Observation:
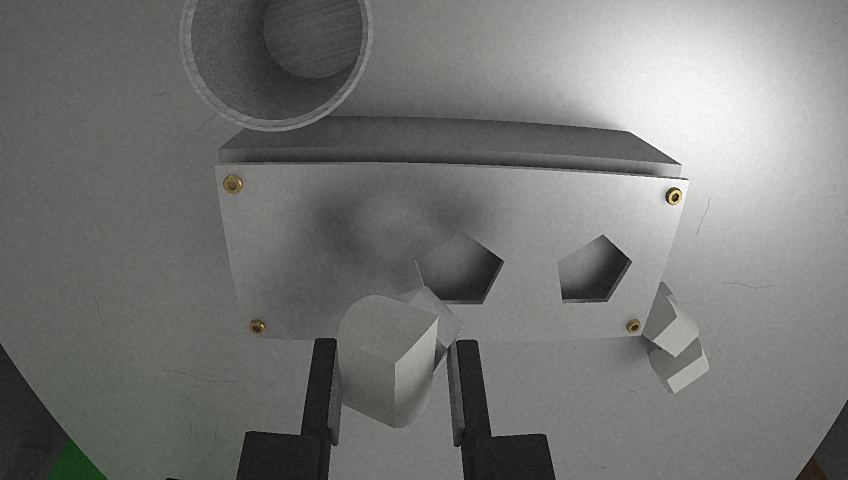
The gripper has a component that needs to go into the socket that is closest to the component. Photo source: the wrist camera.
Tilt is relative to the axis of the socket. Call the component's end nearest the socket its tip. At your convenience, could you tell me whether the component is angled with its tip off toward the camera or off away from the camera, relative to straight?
Away
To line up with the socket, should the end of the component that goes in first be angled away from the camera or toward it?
toward
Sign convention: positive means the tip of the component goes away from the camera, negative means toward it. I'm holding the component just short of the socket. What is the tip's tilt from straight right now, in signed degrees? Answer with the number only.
7
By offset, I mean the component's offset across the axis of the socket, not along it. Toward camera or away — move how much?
5.1 mm toward the camera.
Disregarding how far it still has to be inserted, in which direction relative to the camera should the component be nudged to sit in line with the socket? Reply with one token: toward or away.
toward
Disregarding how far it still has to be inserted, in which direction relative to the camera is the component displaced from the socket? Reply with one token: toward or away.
away
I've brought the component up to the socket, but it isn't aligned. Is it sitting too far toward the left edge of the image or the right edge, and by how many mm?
The left edge, 12.0 mm
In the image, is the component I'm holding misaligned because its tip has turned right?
Yes
